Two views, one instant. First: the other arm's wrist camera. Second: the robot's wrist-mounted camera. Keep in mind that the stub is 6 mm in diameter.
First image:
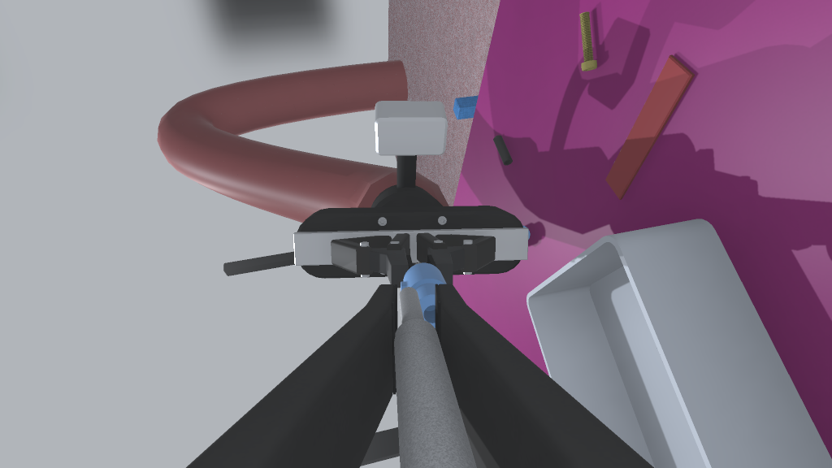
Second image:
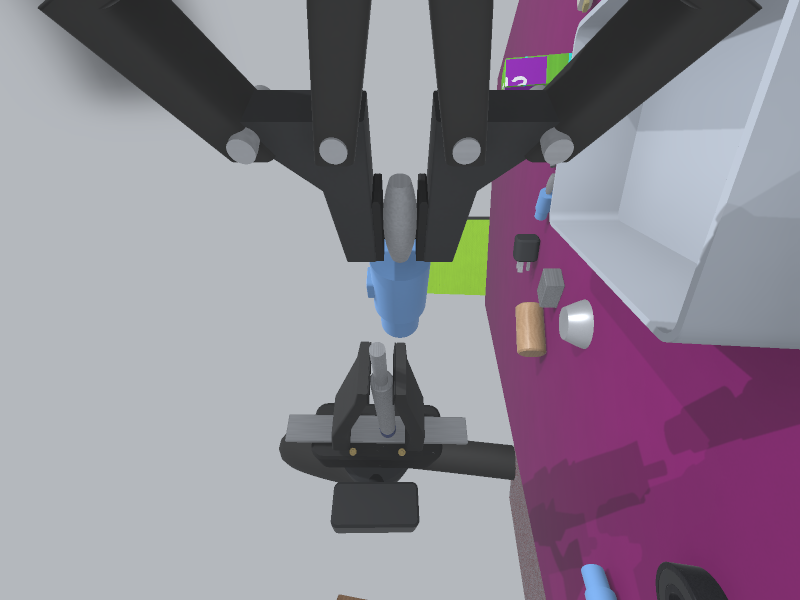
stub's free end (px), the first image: [408, 296]
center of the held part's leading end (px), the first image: [433, 314]
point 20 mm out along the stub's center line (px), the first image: [405, 278]
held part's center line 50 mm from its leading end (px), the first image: [420, 274]
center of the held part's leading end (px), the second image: [400, 321]
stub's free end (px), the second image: [377, 349]
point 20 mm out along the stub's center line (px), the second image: [373, 322]
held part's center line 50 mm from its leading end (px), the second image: [400, 220]
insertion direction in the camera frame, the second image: [0.00, 0.54, 0.84]
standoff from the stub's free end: 5.8 mm
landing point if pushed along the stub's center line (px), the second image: [400, 328]
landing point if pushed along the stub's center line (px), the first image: [435, 320]
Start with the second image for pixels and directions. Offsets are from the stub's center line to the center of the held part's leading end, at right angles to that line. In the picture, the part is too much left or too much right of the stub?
Too much right
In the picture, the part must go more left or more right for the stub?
More left
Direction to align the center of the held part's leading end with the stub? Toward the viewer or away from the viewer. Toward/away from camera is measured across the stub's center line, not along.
toward
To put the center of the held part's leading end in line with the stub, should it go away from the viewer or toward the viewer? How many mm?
toward, 7.8 mm
